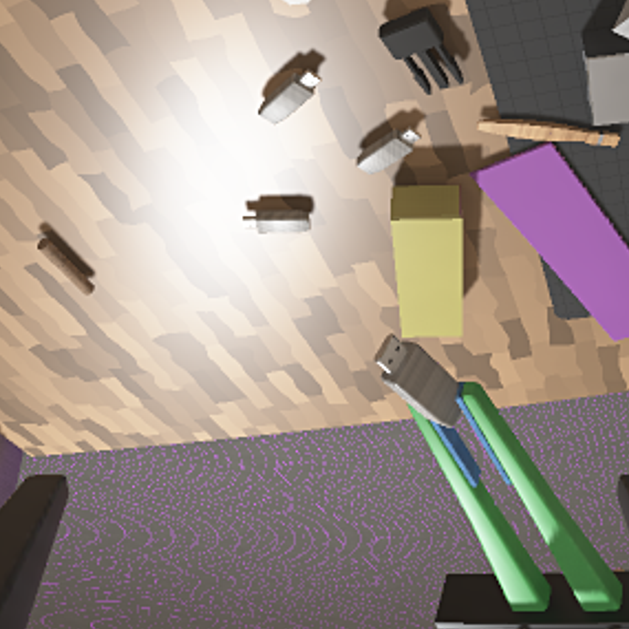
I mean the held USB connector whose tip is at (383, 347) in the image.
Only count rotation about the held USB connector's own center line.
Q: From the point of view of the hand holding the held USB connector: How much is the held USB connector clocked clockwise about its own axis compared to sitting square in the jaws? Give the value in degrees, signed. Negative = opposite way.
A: -25
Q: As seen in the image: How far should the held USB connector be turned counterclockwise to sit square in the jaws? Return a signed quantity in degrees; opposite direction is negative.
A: 25
